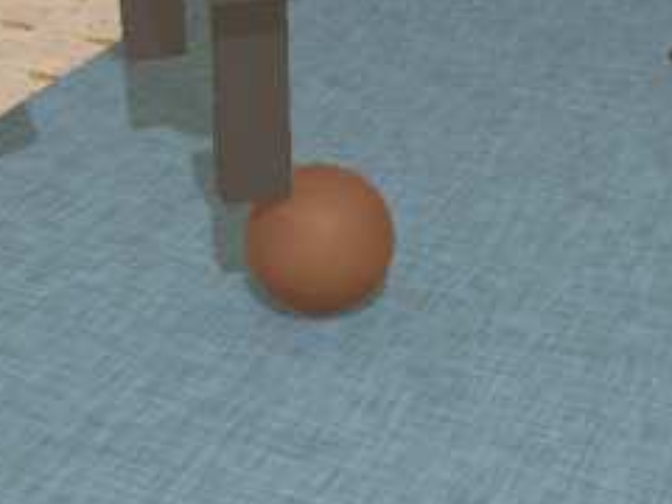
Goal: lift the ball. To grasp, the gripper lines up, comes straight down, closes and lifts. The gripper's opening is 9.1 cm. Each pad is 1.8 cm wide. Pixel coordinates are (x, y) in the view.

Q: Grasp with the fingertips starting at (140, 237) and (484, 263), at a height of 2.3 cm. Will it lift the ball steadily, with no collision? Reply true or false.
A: true
